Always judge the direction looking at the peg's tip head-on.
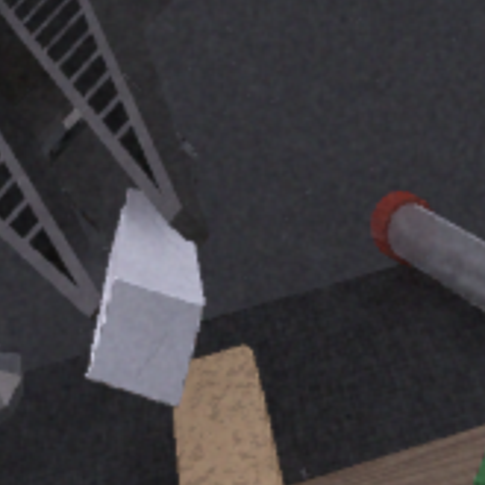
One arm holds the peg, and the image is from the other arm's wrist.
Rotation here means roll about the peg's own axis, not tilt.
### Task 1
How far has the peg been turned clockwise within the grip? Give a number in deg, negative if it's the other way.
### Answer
-27
